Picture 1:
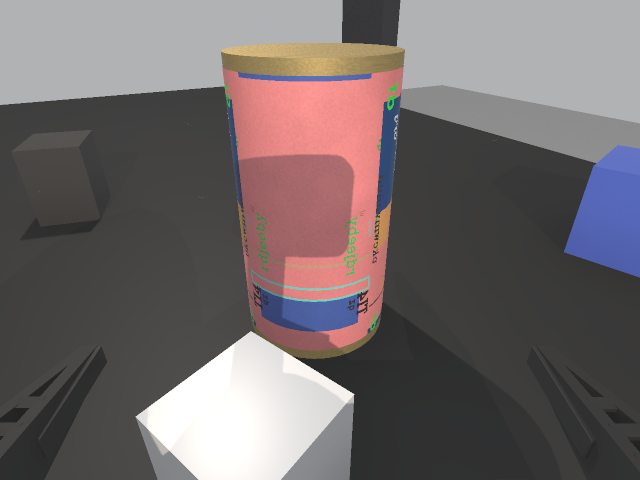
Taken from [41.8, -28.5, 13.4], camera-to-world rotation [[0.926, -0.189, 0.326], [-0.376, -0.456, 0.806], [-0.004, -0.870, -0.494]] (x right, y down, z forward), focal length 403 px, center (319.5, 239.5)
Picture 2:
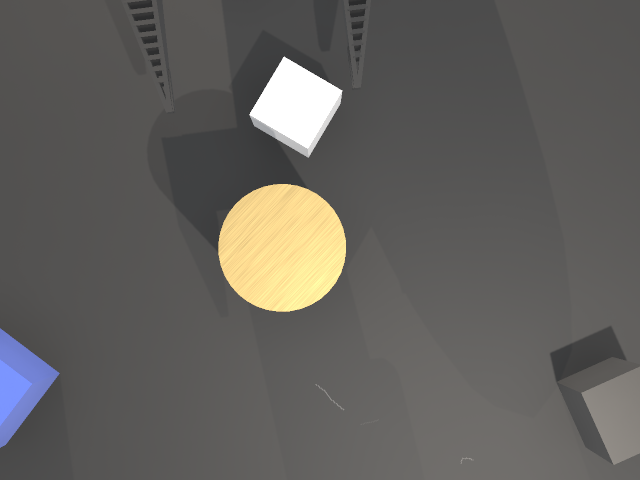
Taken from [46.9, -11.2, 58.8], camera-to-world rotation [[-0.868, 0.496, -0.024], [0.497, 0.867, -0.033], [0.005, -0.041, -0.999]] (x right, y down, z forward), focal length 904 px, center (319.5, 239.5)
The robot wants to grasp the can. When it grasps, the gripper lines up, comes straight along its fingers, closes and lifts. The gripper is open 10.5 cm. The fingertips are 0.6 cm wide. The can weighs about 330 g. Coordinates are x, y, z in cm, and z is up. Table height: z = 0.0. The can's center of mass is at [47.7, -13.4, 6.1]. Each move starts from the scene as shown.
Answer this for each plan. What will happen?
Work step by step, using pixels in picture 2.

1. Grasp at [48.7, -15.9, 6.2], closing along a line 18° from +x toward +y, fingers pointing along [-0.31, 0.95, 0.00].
Open fingertips: [189, 288] and [310, 155]
Their height above the table: 6.2 cm
Way in: clear.
The fingers overlap it by 0.6 cm from their tips.
They meet a corner or a slope.
That's too steep for friction to hold.
Answer: It slips out as the fingers close.

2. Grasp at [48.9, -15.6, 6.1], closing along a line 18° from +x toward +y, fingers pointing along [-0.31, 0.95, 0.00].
Open fingertips: [188, 295] and [309, 162]
Their height above the table: 6.1 cm
Way in: clear.
The fingers overlap it by 0.8 cm from their tips.
They only catch its edge, so the first finger pushes it aside.
Answer: A finger catches its edge, and pushes it aside.
